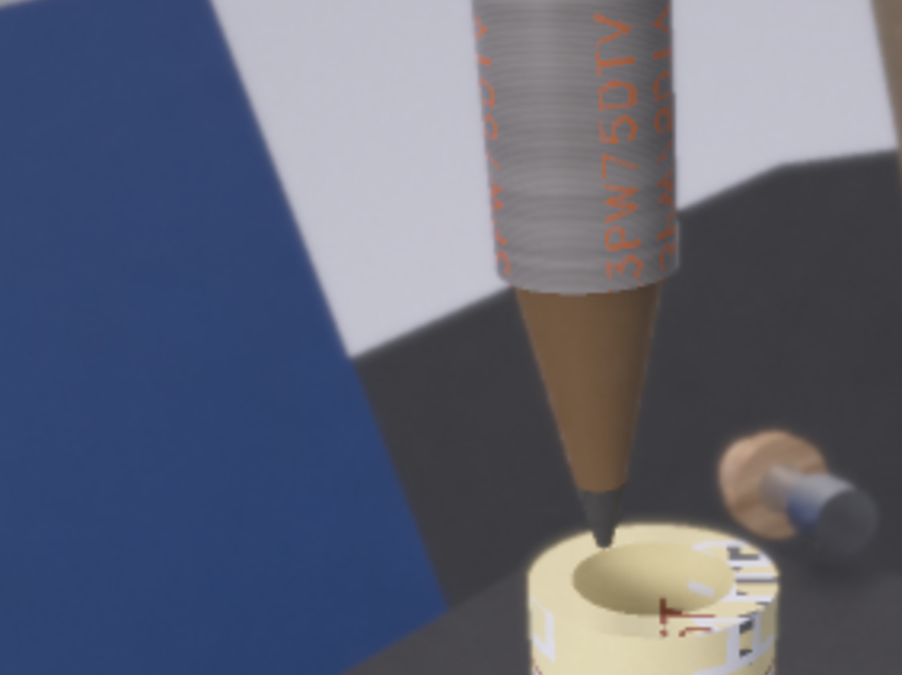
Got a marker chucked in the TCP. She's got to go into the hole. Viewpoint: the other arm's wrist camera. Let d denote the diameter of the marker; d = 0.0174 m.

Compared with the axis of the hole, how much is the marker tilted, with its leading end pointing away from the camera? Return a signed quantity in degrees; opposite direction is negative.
1
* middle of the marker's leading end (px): (604, 544)
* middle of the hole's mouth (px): (653, 577)
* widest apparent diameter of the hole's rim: 163 px
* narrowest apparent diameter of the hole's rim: 73 px
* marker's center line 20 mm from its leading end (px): (593, 363)
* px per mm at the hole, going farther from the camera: 4.1
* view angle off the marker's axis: 64°
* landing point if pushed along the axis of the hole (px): (605, 583)
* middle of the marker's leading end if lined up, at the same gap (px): (653, 539)
